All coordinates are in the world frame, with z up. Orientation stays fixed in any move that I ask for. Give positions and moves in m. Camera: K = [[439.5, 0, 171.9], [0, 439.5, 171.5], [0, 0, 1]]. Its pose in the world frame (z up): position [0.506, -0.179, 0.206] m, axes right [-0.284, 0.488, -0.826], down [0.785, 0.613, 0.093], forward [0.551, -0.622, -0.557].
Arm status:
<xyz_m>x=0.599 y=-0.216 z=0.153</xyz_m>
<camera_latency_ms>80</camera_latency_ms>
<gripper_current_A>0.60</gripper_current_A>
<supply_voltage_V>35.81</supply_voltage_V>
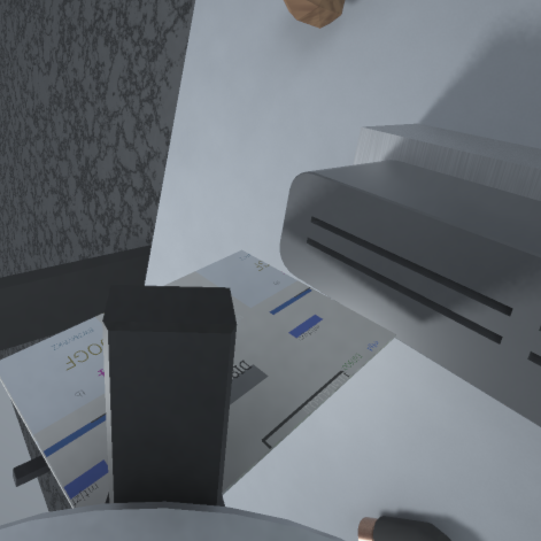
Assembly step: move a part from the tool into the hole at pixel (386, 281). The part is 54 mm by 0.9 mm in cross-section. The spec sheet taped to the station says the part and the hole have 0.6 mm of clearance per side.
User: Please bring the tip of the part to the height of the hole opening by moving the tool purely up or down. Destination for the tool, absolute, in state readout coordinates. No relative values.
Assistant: x=0.599 y=-0.216 z=0.146
